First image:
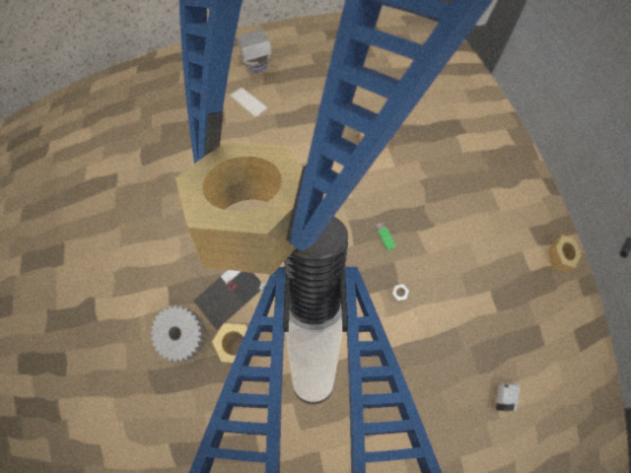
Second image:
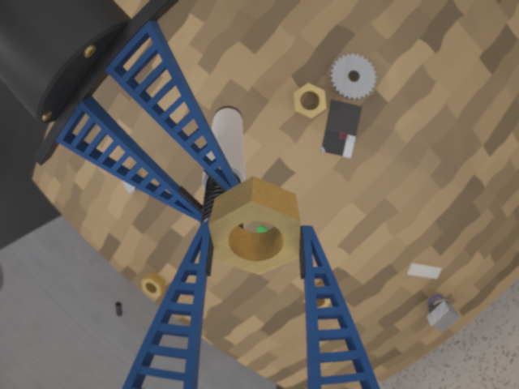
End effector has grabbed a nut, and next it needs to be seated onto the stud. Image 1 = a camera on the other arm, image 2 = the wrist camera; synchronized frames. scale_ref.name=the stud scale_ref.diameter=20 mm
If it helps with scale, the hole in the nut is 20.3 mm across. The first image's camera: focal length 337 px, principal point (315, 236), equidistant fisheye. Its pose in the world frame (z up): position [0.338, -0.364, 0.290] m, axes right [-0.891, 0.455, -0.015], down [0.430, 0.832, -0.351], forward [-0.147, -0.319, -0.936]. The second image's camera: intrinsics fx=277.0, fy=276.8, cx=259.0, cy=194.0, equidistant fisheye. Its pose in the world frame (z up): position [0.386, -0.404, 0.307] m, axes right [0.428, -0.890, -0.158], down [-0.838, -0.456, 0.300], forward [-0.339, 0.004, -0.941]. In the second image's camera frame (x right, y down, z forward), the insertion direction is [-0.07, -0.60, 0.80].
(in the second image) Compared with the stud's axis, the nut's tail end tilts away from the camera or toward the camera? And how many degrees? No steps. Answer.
toward, 3 deg
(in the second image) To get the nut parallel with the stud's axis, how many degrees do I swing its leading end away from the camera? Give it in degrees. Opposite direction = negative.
-3
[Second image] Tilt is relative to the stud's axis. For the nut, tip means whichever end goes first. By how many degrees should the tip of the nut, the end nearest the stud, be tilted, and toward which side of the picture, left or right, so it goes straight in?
5° to the left
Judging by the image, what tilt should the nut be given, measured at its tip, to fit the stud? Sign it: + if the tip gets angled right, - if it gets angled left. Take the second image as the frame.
-5°
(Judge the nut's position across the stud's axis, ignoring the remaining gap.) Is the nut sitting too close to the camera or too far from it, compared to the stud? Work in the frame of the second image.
Too close
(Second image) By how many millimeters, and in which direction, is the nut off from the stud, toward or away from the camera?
11 mm toward the camera
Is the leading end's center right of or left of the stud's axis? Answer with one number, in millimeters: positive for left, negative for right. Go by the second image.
-15
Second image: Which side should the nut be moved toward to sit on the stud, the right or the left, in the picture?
left
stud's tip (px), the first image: (315, 232)
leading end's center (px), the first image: (249, 224)
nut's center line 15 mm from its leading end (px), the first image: (242, 187)
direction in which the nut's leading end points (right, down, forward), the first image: [-0.04, 0.62, 0.79]
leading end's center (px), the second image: (256, 214)
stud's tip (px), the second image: (221, 231)
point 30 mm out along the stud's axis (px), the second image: (219, 287)
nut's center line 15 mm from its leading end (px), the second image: (256, 238)
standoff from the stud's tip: 2 mm
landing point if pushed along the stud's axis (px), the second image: (256, 211)
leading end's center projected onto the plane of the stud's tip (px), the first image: (249, 229)
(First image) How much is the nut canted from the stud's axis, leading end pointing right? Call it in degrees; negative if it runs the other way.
-1
